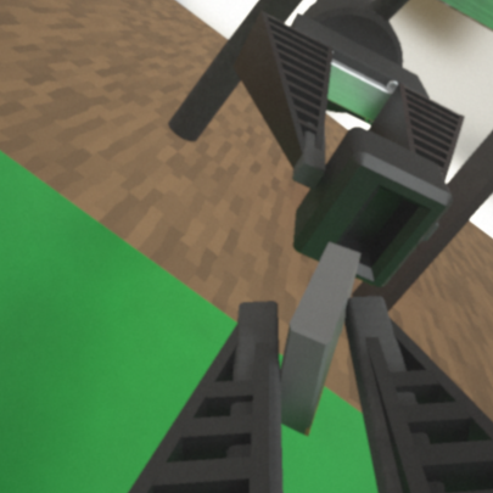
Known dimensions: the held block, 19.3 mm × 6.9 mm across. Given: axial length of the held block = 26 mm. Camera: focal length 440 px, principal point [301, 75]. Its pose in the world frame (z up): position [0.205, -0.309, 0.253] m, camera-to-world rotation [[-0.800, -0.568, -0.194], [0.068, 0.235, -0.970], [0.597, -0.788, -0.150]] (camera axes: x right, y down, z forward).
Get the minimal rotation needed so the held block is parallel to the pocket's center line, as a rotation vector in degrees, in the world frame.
[0, 4, 19]

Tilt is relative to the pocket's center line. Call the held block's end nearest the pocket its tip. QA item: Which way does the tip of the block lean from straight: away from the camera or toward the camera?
The tip leans 14° away from the camera.

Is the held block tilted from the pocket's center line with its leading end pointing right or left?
Right

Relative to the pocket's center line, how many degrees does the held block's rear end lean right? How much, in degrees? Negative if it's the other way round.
-14

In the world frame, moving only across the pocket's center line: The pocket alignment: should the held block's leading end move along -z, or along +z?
+z

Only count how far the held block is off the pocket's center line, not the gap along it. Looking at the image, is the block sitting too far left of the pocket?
Yes

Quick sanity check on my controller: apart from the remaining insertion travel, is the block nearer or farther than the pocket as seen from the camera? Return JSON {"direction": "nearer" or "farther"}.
{"direction": "nearer"}

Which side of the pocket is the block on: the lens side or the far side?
the lens side

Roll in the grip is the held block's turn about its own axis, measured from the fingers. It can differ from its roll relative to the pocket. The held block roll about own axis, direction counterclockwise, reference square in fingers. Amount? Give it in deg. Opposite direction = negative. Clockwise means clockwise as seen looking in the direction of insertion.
-10

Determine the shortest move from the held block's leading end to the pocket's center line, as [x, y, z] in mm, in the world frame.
[-12.3, 0.5, 2.5]

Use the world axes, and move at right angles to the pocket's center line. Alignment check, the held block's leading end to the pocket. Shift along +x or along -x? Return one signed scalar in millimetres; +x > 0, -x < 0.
-12.3

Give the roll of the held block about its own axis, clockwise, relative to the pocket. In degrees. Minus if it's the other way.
-19

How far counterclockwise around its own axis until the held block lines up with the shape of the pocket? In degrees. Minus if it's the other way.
-19
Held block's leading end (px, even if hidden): [336, 285]
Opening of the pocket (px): [376, 235]
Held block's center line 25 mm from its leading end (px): [299, 378]
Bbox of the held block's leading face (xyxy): [316, 243, 357, 325]
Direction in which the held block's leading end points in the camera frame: [0.31, -0.17, 0.94]
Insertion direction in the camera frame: [0.04, -0.37, 0.93]
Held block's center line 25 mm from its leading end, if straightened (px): [341, 409]
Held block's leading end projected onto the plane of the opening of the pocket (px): [333, 217]
